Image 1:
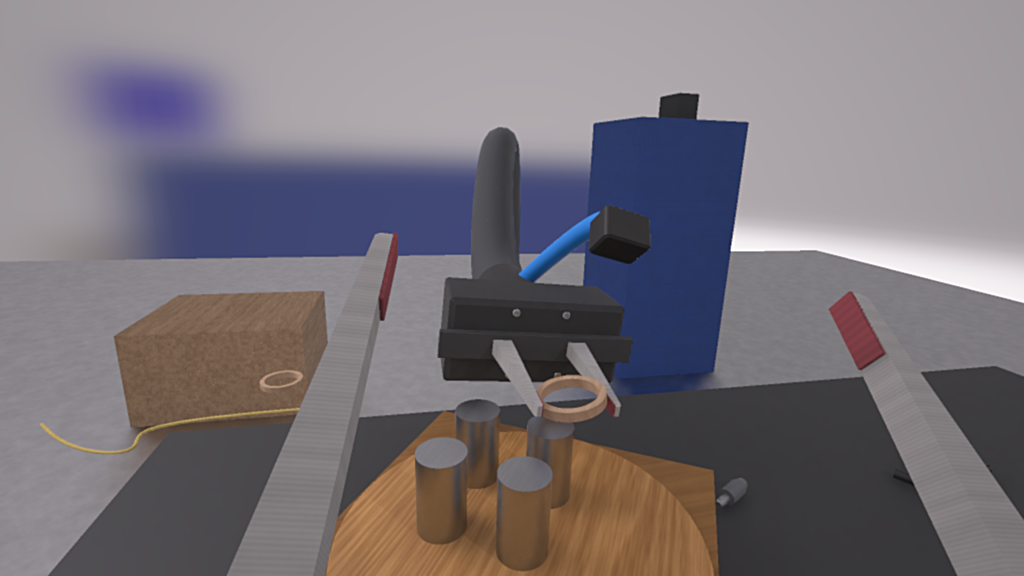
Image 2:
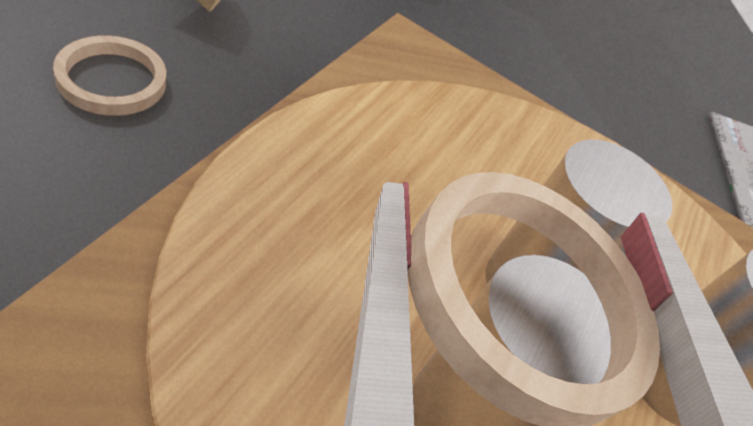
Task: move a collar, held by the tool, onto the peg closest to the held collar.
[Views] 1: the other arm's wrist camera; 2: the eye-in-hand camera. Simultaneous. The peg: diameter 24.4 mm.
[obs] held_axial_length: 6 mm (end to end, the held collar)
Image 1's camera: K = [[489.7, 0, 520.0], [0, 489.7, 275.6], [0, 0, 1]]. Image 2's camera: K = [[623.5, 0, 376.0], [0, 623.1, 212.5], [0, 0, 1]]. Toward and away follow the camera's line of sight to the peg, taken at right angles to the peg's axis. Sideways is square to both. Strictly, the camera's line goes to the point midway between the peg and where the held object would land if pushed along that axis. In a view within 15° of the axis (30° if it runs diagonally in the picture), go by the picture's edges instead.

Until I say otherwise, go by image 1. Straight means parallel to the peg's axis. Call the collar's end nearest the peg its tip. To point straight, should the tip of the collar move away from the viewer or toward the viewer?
toward

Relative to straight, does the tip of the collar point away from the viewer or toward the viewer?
away

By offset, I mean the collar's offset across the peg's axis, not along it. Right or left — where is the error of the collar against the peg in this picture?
Right

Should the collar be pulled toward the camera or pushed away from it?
pulled

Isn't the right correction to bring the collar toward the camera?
Yes

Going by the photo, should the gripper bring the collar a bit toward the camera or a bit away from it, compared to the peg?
A bit toward the camera, 8.0 mm.

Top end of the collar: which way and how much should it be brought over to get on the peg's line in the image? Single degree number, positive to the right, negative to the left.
8°
